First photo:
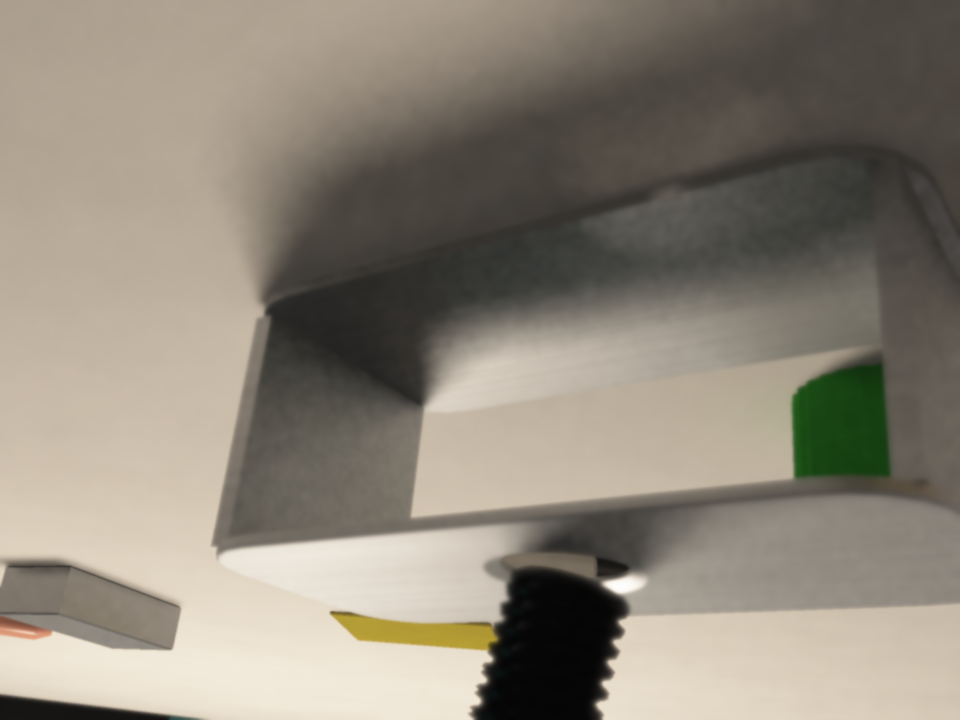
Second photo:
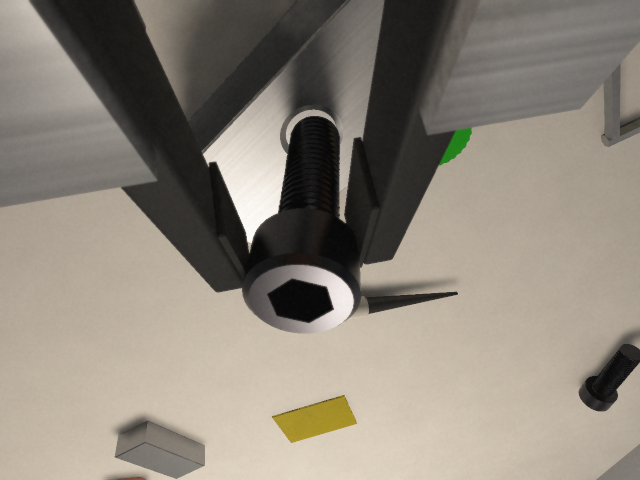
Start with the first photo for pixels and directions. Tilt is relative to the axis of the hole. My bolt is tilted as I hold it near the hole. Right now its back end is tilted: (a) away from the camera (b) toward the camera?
b
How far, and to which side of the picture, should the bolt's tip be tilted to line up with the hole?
12° to the left
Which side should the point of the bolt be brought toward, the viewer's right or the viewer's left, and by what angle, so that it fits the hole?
The viewer's left, 12°
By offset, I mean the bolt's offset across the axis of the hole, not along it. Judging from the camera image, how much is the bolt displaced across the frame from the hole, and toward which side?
0.8 mm toward the right
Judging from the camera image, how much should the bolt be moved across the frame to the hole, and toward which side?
0.8 mm toward the left
